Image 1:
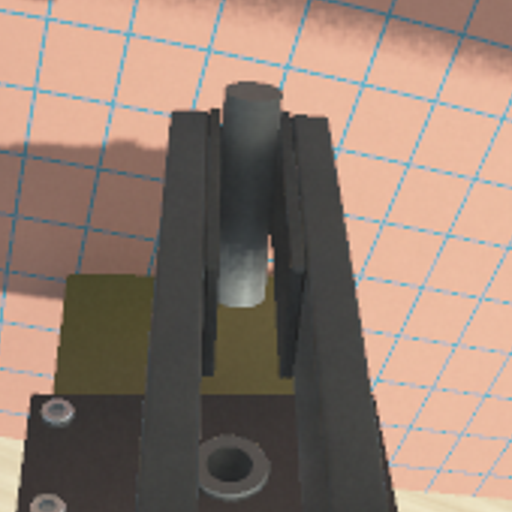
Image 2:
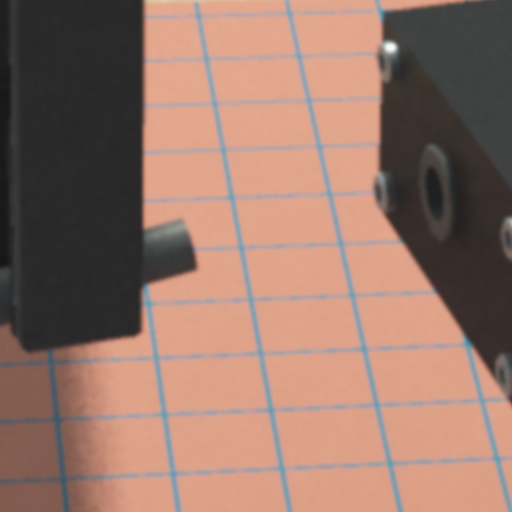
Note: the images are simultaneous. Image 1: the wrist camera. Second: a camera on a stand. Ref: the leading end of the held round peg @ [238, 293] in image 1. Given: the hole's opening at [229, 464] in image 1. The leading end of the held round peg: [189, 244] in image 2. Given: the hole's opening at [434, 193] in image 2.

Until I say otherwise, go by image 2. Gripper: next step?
Tilt the held round peg's back end 7° up in the image and 6° closer to the camera, pivoting on its tip. Shift the held round peg 2 mm up in the image and 1 mm closer to the camera. Then push it straight in.
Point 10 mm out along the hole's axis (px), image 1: [232, 426]
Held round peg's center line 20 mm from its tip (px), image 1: [247, 170]
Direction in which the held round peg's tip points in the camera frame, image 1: [-0.06, 0.87, 0.50]
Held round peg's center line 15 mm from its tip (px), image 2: [87, 273]
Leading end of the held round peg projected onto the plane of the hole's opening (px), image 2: [434, 208]
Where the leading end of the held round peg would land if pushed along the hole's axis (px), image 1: [227, 454]
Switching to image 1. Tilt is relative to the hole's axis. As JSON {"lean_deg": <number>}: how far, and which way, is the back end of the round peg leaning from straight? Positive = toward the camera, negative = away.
{"lean_deg": -9}
